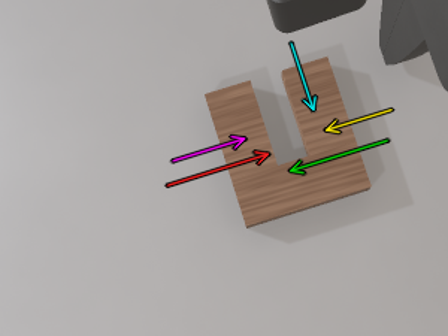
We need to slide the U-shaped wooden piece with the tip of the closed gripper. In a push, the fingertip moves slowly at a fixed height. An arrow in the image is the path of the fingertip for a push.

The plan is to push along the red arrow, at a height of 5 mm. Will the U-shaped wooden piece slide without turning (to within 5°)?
Yes.
